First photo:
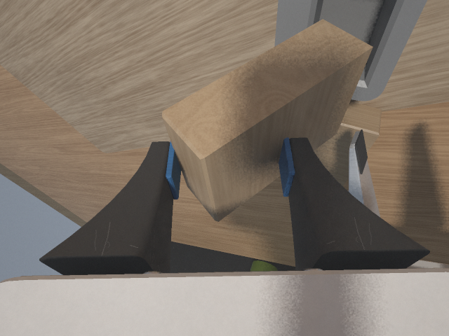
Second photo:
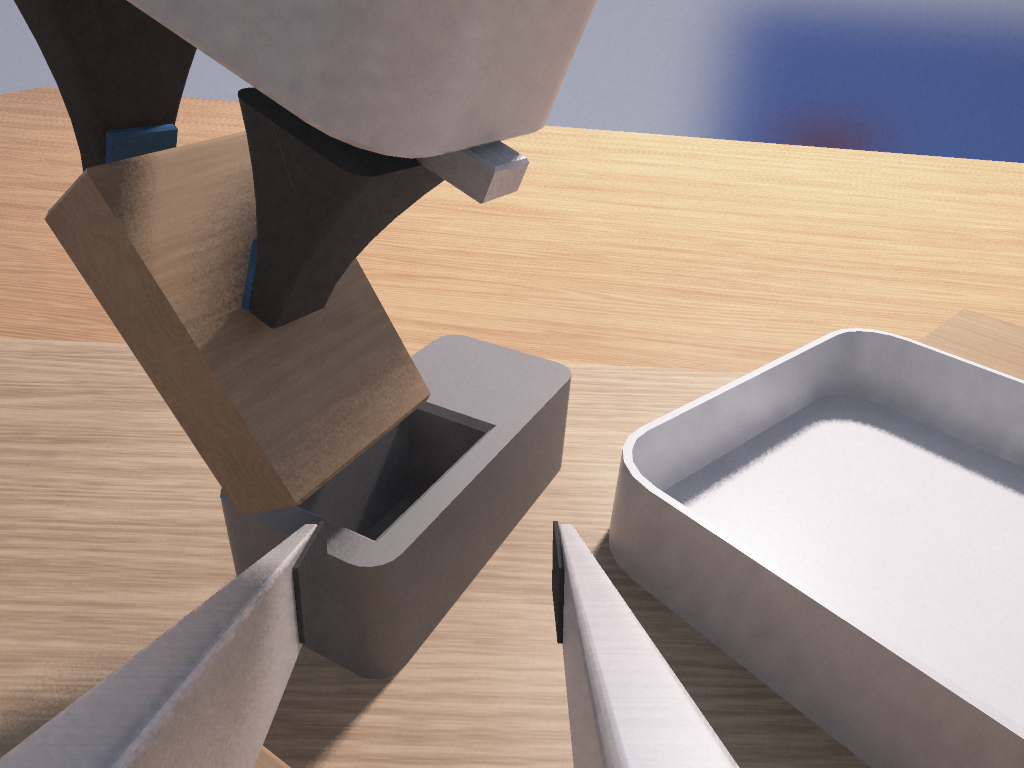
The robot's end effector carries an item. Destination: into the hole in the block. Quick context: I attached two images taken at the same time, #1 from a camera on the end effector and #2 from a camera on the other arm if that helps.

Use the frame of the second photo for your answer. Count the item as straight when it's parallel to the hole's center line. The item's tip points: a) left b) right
b

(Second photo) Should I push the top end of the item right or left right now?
Right

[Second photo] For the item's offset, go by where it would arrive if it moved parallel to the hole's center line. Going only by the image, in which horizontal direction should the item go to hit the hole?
Rightward

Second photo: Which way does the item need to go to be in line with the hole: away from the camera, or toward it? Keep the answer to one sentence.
It needs to go away from the camera.

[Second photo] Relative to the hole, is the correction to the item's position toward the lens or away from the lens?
Away from the lens

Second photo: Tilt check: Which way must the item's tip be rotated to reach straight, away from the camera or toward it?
The tip must be rotated 21° away from the camera.

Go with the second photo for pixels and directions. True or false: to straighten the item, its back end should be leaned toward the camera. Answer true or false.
true
